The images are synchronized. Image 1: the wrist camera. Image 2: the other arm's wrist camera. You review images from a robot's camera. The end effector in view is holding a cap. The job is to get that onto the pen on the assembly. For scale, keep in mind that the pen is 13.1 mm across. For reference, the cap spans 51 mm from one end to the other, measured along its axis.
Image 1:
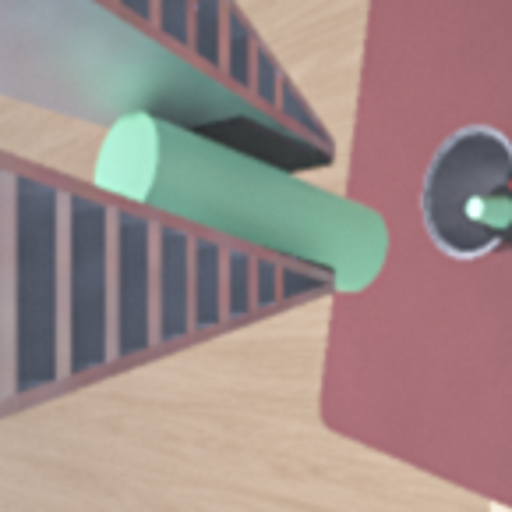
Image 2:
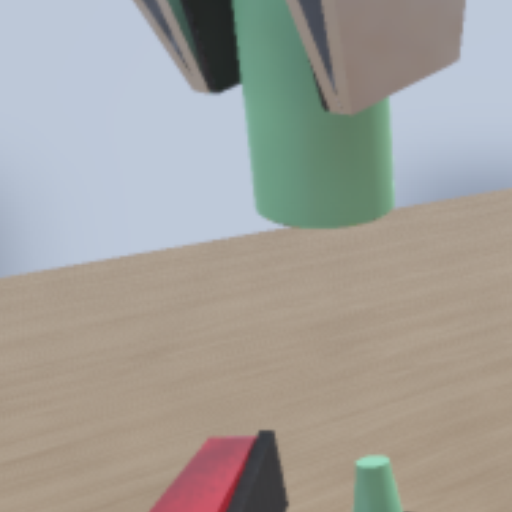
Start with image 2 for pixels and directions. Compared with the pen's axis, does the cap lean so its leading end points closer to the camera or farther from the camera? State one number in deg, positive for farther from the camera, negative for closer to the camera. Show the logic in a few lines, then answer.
If it were straight, the cap would be seen about 81° from end-on
It's seen about 71° from end-on
Its tail end leans 81 - 71 = 10° closer to the camera, so its leading end points farther from the camera
So: 10
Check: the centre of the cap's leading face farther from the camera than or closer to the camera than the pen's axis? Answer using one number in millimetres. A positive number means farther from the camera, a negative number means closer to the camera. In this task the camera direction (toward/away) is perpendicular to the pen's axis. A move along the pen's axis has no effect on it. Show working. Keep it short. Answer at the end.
Image 2: leading end at (326, 206), pen at (372, 461)
Image 1: leading end at (355, 249), pen at (474, 207)
Let g be the gap along the axis, d the offset away from image 2's camera, and s the offset to the right in image 2
s ≈ -2.5 mm
In image 2 it looks 31.1 mm out along the axis: 0.94 g + 0.34 d = 31.1
In image 1 it looks 10.9 mm across the axis (down is positive): 0.92 d - 0.4 s = 10.9
Solving: g = 29.2 mm, d = 10.8 mm
So: 10.8
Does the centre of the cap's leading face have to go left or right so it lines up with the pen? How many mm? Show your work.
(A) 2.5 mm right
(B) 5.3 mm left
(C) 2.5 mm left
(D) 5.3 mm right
Leading end at (326, 206), pen at (372, 461)
Gap along the axis ≈ 29.2 mm
Pushed straight on, it lands at (348, 434)
Its miss has a component of 21.2 px left
Scale that way ≈ 8.33 px/mm
Offset = 21.2 / 8.33 = 2.5 mm
So: A
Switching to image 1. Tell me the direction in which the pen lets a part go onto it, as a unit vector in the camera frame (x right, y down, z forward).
[0.75, -0.06, 0.66]
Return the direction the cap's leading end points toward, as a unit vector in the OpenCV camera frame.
[0.67, 0.10, 0.74]
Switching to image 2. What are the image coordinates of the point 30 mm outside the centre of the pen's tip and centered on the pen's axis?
(349, 212)
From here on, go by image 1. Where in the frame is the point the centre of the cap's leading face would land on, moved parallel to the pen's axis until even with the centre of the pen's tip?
(458, 259)
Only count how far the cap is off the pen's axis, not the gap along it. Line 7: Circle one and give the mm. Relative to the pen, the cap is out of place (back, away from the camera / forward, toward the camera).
Back, away from the camera, 2.5 mm
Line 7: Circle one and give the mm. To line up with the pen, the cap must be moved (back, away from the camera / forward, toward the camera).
Forward, toward the camera, 2.5 mm
